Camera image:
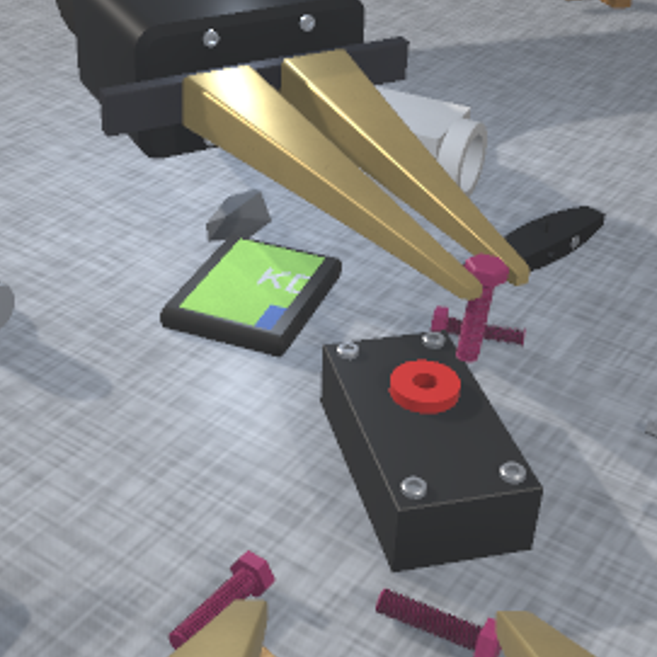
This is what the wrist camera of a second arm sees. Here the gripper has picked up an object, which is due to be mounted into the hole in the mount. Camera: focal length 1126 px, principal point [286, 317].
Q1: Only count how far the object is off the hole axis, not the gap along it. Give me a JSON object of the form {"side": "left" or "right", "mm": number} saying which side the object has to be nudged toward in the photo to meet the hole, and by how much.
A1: {"side": "left", "mm": 9.7}

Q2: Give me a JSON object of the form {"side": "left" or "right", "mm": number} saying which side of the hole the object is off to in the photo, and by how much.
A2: {"side": "right", "mm": 9.7}

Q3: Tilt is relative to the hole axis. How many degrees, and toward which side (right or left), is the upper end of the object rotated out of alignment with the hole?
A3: 4° to the right

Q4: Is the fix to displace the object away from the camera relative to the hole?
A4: No

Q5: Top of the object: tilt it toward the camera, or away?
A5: Toward
